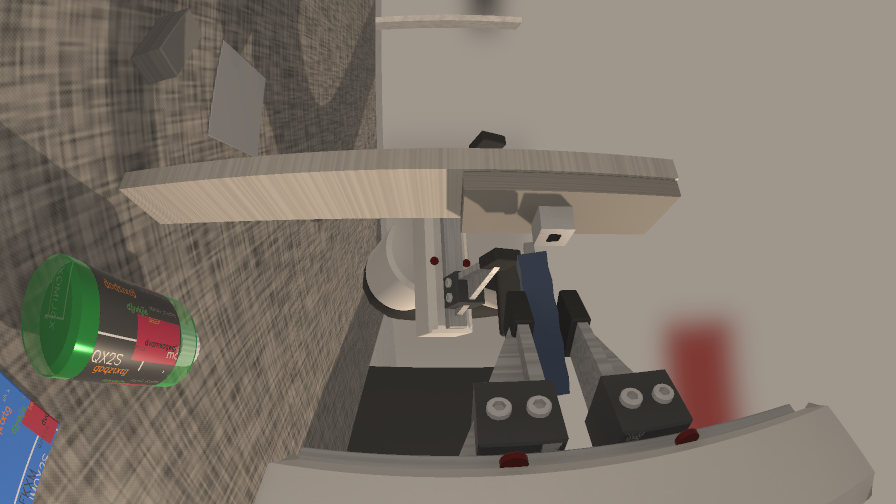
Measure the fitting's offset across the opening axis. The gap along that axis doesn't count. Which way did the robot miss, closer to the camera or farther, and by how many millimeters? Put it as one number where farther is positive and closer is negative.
+2.7 mm
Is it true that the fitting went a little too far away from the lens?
Yes
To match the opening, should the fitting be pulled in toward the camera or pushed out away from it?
Pulled in
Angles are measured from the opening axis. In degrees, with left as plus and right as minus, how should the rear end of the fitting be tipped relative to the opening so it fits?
+5°
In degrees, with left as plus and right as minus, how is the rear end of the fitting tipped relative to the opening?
-5°
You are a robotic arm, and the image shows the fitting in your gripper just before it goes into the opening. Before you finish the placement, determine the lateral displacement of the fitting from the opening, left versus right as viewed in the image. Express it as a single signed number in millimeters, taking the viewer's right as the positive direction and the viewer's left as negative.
-8.4 mm
